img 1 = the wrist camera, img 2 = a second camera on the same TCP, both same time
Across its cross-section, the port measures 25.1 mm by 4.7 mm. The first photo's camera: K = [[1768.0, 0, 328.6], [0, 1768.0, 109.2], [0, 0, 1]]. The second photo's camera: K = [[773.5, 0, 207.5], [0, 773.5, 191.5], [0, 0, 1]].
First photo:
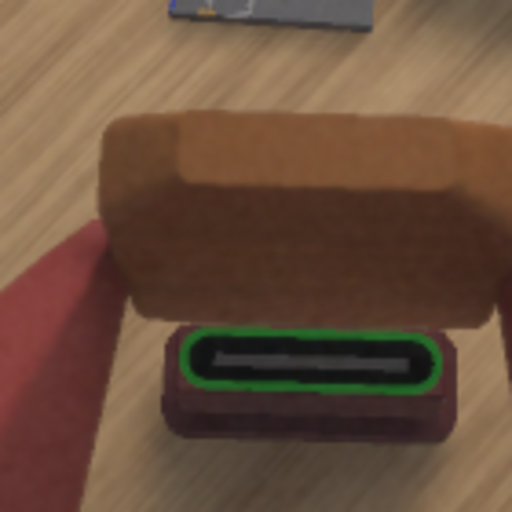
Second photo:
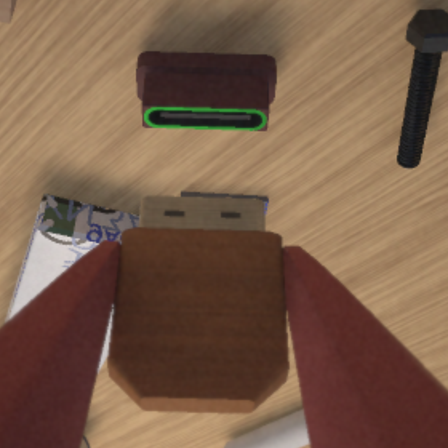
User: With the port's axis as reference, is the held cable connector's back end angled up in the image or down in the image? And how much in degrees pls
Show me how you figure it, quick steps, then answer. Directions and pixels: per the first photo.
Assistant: Leading end at (312, 304)
30 mm back along its center line: (315, 205)
If it were straight, that would be at (315, 205)
The difference has a component of 0.1 px down in the image
At about 13.12 px/mm, that's 0.1 / 13.12 = 0.0 mm
Its back end leans asin(0.0 / 30) = 0° that way
=> 0 degrees
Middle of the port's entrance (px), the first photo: (311, 360)
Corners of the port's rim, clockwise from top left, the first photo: (191, 334), (431, 341), (431, 386), (188, 380)
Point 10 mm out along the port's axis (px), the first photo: (311, 338)
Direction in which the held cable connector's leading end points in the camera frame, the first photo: [-0.02, 0.34, 0.94]
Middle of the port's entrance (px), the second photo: (205, 118)
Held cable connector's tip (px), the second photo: (202, 203)
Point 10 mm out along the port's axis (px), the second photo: (204, 152)
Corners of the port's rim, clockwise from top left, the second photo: (148, 109), (262, 112), (260, 128), (149, 124)
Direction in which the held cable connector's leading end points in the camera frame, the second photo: [0.02, -0.76, 0.65]
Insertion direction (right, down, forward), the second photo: [0.02, -0.76, 0.65]
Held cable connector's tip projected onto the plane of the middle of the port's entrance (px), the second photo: (205, 118)
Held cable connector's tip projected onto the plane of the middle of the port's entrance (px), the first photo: (311, 361)
